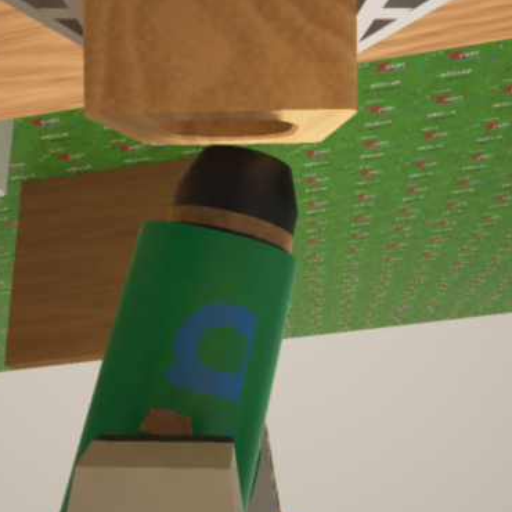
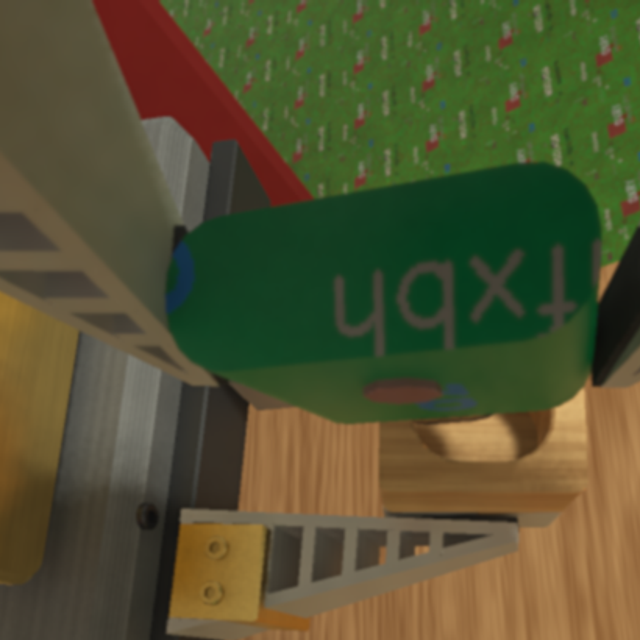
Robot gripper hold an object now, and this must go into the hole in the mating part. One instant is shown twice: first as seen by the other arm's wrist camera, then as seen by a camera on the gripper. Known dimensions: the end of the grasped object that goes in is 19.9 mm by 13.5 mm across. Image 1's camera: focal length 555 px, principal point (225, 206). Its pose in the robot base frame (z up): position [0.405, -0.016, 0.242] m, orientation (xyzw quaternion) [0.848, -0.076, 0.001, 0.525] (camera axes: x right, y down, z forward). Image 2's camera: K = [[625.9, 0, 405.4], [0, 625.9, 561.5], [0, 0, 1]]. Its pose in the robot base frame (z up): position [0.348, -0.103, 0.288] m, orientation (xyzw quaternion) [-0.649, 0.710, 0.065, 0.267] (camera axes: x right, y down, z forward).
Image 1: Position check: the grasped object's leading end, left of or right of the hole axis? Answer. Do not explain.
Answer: Right
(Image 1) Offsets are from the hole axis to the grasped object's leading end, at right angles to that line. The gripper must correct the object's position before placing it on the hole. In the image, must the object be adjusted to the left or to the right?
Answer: To the left
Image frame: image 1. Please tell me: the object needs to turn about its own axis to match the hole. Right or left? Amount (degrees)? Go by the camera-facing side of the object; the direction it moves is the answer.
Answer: 0°
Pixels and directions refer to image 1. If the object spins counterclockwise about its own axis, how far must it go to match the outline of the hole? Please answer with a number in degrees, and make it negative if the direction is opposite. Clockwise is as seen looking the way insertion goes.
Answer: 0
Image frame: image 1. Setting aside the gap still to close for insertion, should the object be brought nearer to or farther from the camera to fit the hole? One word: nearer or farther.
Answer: farther
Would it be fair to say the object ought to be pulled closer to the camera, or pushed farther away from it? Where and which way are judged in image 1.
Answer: pushed
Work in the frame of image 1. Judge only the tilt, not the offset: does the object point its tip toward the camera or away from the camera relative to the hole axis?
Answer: Away
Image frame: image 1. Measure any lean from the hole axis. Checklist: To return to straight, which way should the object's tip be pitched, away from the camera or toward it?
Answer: The tip should be pitched 15° toward the camera.
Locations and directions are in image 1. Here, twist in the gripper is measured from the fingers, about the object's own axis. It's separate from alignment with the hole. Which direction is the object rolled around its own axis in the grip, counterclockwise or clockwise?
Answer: Counterclockwise
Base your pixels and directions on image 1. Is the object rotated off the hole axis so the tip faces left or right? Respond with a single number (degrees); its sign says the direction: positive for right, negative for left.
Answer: 14
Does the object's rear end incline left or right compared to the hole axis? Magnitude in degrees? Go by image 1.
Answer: 14° left
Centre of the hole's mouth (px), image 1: (226, 131)
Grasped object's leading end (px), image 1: (246, 170)
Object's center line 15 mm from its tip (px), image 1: (215, 297)
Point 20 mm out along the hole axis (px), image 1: (228, 291)
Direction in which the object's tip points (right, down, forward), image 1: [0.23, -0.94, 0.23]
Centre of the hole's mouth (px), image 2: (482, 412)
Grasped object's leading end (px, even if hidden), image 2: (456, 383)
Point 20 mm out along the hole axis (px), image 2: (500, 348)
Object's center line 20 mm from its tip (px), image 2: (426, 348)
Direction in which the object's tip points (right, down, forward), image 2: [0.27, -0.06, 0.96]
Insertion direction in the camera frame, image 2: [0.00, 0.18, 0.98]
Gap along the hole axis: 5.1 mm
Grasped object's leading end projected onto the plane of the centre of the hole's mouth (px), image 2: (454, 397)
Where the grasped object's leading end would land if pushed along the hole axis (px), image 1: (245, 126)
